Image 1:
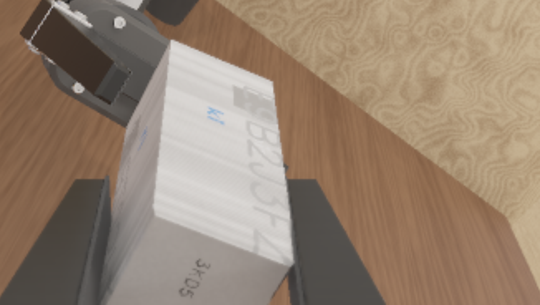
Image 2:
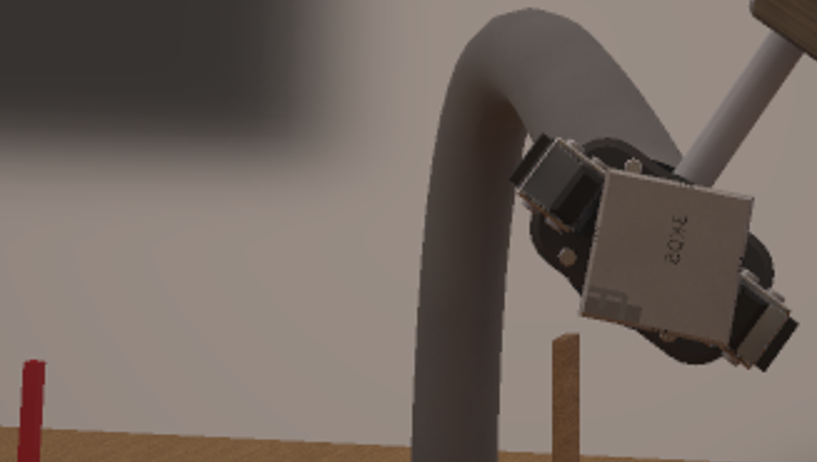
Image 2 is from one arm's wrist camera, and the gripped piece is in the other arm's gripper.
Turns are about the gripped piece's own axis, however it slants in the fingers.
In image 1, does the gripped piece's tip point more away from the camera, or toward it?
Away

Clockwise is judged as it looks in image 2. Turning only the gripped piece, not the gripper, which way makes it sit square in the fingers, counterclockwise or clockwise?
Clockwise

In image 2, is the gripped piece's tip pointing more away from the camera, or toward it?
Toward

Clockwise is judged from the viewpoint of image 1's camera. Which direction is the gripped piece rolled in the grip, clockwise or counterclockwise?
Clockwise

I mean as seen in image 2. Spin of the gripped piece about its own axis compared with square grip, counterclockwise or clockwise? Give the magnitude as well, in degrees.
Counterclockwise, 25°
